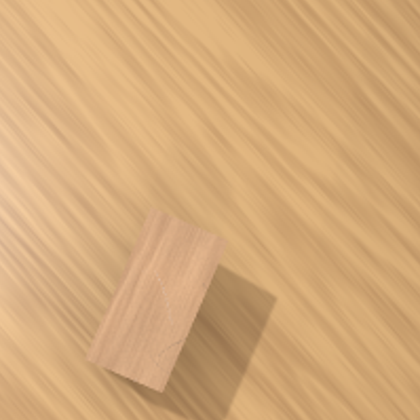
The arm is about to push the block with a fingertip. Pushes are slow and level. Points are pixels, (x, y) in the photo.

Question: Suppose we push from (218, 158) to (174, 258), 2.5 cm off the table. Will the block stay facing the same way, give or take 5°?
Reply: Yes

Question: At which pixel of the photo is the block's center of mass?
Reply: (156, 306)

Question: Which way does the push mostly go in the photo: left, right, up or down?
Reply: down
